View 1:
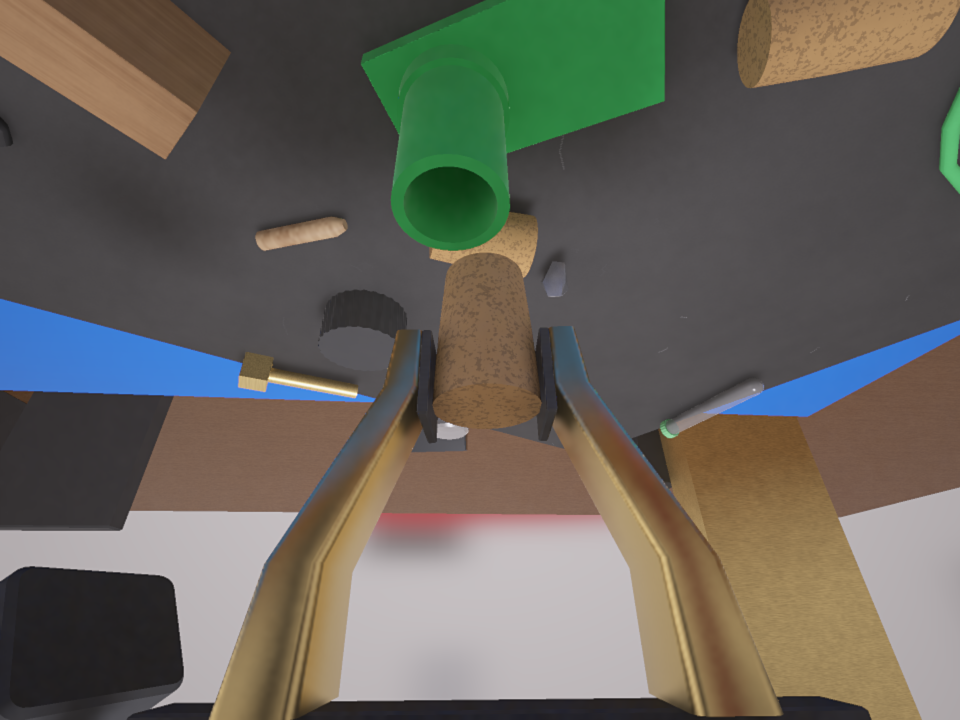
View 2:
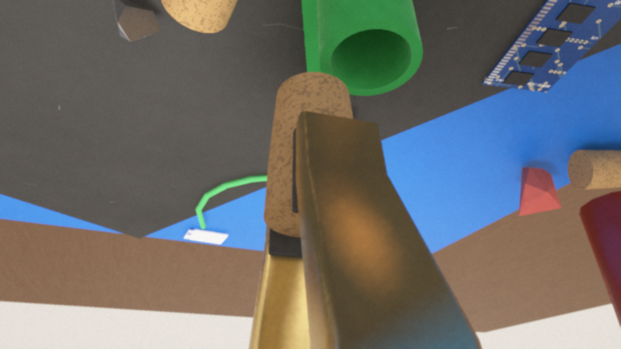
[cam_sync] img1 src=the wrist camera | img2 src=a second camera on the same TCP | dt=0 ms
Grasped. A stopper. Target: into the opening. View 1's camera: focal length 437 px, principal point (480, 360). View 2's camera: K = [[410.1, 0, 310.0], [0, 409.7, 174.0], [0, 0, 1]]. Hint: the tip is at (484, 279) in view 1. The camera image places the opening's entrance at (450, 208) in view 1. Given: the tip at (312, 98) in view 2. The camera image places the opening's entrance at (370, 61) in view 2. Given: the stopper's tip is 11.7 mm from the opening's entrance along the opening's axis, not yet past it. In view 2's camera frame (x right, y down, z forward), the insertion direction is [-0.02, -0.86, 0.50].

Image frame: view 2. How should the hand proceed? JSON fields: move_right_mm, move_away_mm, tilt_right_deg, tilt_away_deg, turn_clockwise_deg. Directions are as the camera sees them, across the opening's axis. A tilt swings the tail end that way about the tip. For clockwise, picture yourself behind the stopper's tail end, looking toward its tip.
{"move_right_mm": 19.4, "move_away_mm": -1.8, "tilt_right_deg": 0, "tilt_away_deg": 0, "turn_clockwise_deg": 0}
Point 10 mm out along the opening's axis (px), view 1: (449, 233)
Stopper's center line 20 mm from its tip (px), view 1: (485, 335)
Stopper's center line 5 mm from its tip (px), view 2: (313, 110)
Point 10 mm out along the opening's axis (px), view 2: (373, 84)
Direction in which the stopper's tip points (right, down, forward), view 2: [-0.01, -0.86, 0.51]
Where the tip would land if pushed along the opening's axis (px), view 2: (312, 71)
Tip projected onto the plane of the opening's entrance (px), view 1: (483, 251)
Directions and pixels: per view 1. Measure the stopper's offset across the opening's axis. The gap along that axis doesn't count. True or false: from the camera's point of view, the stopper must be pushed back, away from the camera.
False
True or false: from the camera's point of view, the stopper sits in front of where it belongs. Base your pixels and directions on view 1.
False
